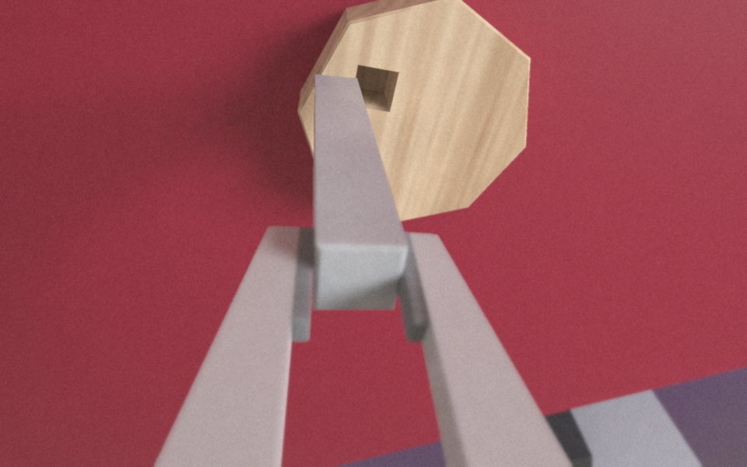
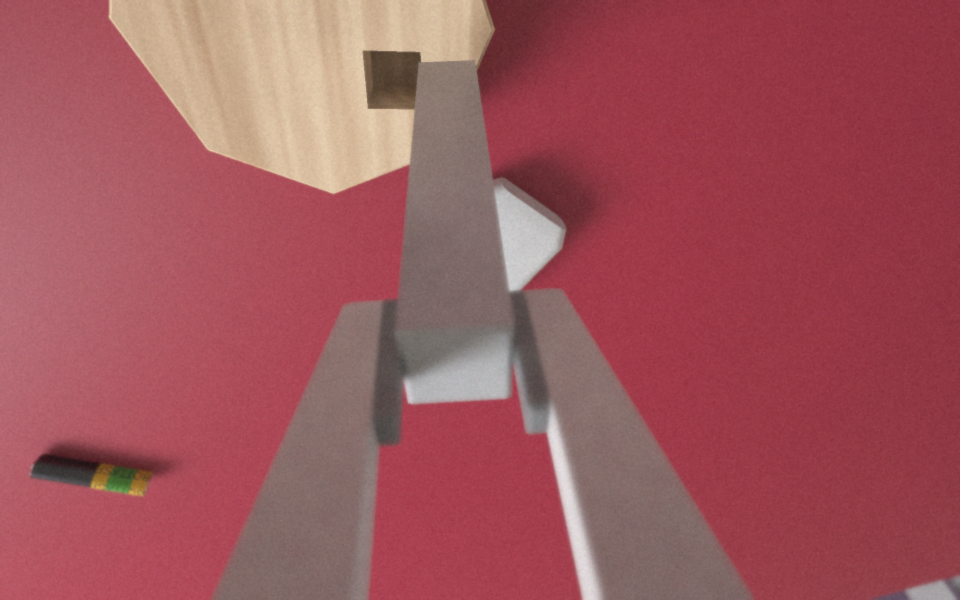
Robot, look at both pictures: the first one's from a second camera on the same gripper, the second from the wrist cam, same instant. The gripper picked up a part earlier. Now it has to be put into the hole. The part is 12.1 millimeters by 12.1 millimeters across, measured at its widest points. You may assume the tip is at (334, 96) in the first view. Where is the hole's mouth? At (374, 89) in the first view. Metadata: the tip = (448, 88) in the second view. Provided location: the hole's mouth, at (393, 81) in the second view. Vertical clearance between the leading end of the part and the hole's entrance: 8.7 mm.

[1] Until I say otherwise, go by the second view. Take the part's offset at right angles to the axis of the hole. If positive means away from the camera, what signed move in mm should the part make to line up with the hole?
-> +1.8 mm
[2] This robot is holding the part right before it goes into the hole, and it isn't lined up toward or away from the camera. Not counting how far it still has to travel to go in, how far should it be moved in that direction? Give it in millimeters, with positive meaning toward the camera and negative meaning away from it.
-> -1.8 mm
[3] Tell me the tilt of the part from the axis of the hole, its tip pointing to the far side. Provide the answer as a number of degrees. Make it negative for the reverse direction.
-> -3
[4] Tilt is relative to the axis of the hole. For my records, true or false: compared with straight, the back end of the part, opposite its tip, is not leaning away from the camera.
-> False
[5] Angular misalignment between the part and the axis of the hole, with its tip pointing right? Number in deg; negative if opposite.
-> 1
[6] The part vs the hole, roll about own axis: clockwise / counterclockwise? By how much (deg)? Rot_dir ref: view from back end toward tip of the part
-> Counterclockwise, 4°
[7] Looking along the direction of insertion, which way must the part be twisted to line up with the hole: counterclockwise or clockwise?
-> clockwise
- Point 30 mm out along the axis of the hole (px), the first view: (384, 129)
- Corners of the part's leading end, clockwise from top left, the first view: (317, 76), (354, 79), (351, 115), (315, 112)
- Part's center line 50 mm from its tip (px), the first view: (344, 175)
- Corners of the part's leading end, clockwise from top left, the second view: (421, 64), (472, 62), (473, 111), (426, 113)
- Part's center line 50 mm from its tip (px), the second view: (452, 211)
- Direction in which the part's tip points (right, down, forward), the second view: [-0.06, -0.68, 0.73]
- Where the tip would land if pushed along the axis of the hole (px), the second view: (447, 76)
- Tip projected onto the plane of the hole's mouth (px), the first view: (334, 86)
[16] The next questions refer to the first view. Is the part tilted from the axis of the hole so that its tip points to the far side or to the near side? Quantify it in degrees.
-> Far side, 3°
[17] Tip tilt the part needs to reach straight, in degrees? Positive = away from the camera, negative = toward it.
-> -3°
